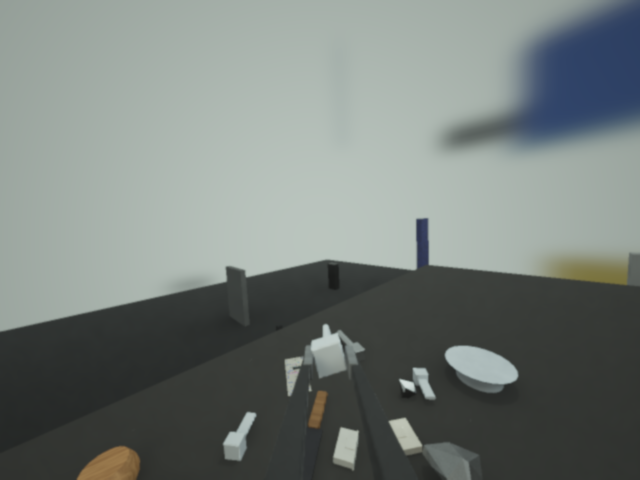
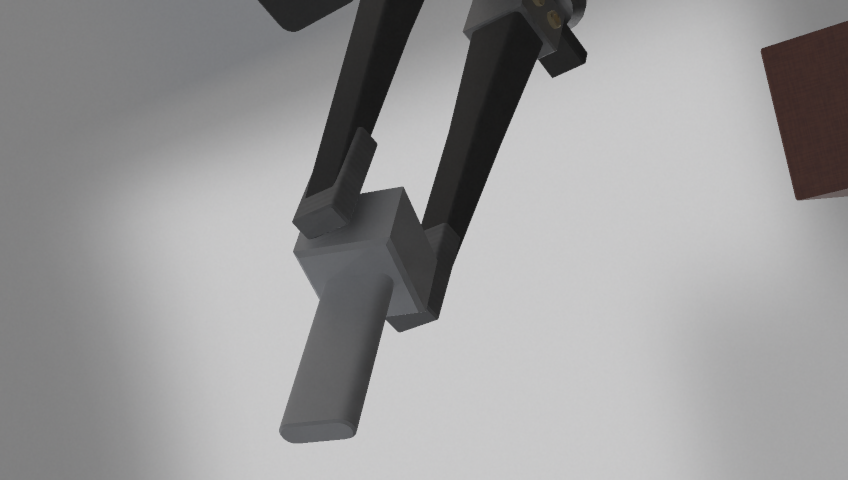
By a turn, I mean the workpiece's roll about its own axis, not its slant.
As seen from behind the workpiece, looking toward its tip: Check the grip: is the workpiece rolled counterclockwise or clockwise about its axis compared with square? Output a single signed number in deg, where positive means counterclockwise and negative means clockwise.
17
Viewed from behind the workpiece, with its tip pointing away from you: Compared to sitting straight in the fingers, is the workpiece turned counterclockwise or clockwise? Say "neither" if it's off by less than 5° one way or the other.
counterclockwise
